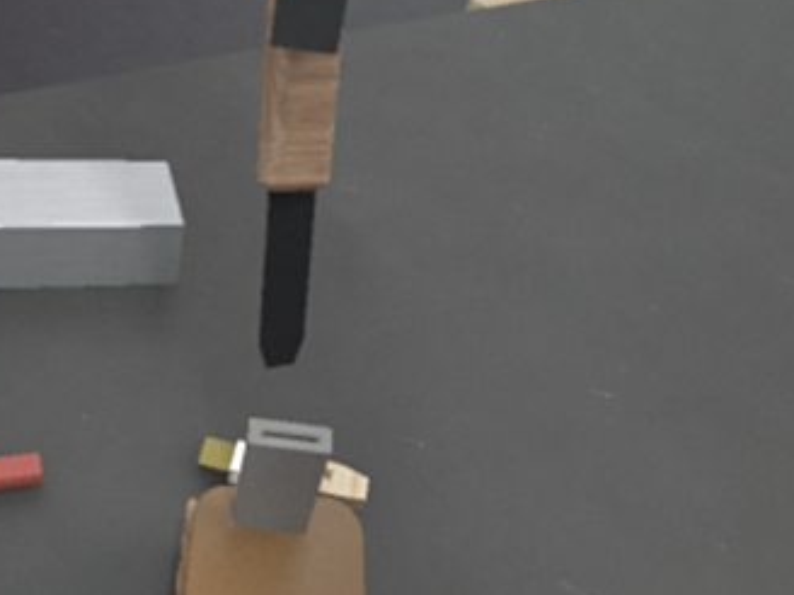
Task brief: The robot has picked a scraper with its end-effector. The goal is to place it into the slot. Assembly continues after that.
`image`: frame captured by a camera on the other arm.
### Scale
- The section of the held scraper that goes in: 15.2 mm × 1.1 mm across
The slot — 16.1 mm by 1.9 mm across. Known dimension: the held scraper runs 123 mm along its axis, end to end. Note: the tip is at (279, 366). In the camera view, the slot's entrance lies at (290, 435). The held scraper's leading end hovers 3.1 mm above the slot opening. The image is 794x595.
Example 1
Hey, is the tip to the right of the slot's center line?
No

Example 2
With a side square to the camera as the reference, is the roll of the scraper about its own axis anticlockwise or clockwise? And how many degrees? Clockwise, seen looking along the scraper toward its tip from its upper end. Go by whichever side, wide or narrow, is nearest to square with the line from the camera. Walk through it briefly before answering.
Across its tip, its midline runs from (266, 368) to (293, 363)
Square to the camera, that would run from (264, 365) to (295, 367)
So it's rolled about 32° anticlockwise
Answer: Anticlockwise, 32 deg

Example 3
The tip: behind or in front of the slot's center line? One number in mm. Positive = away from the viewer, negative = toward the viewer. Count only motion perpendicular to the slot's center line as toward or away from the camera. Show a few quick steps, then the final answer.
Tip at (279, 366), slot at (290, 435)
Gap along the axis ≈ 3.1 mm
Pushed straight in, it lands at (278, 373)
Its miss has a component of 57.4 px away from the viewer
Scale that way ≈ 2.44 px/mm
Offset = 57.4 / 2.44 = 23.5 mm
Answer: 23.5

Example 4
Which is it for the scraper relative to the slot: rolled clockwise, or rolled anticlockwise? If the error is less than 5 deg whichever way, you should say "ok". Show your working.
Across its tip, its midline runs from (266, 368) to (293, 363)
Matched to the slot, that would run from (263, 365) to (295, 367)
So it's rolled about 29° anticlockwise
Answer: Anticlockwise

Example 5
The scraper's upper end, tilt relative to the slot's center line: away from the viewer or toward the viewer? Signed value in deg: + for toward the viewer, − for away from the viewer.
-20

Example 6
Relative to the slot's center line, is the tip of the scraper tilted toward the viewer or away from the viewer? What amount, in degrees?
Toward, 20 deg
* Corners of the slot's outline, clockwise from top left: (262, 429), (318, 436), (318, 441), (262, 434)
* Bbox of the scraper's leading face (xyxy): [265, 363, 293, 368]
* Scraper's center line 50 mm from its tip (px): (291, 203)
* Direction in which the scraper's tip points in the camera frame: [-0.06, 0.93, 0.37]
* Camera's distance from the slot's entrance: 25.2 cm
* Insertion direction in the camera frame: [-0.16, 0.72, 0.67]
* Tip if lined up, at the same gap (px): (292, 428)
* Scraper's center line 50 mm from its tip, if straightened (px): (310, 232)
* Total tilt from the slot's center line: 21 deg
